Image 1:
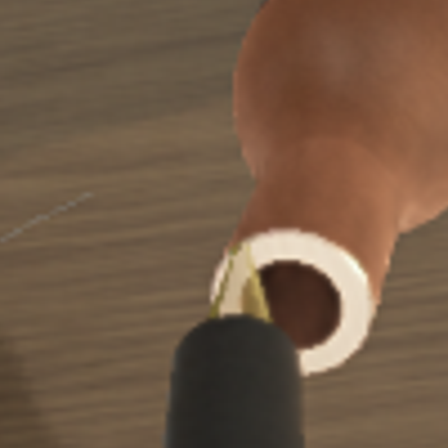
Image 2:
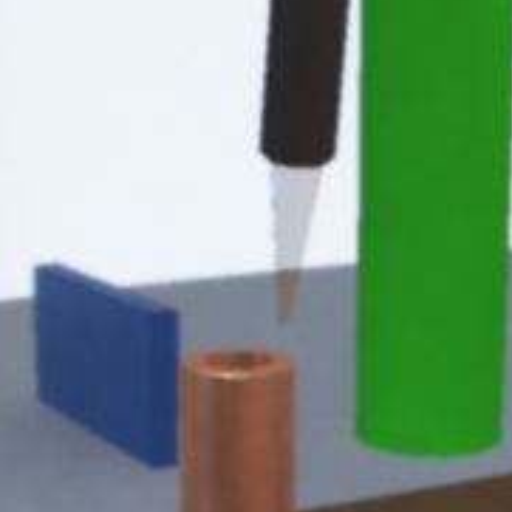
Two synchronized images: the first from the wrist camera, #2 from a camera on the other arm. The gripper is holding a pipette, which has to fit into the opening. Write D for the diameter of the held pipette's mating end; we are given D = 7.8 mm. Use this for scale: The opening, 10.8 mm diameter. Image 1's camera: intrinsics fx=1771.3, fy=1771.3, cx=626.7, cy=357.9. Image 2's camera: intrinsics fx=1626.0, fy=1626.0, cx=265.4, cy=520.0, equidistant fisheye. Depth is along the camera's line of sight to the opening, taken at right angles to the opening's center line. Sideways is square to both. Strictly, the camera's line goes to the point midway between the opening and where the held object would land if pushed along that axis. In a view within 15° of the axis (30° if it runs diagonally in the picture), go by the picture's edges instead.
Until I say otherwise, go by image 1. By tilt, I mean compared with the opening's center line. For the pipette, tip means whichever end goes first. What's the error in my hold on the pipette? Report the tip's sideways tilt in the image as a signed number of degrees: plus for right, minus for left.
-9°

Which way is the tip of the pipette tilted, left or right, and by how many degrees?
Left, 9 degrees

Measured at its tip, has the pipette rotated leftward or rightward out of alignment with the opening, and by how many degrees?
Leftward, 9°

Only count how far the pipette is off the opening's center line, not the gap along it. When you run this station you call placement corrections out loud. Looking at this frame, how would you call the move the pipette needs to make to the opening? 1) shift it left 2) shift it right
2

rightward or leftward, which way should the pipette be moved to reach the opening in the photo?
rightward

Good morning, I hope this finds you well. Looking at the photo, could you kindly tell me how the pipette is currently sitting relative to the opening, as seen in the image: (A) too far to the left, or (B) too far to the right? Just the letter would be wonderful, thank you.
A

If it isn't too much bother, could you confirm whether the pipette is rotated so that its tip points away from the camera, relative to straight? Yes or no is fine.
Yes

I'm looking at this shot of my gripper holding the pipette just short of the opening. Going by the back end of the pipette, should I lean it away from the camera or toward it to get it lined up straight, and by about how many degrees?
Away from the camera, 5°

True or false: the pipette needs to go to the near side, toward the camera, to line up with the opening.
False

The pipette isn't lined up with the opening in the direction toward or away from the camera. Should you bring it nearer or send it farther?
Farther
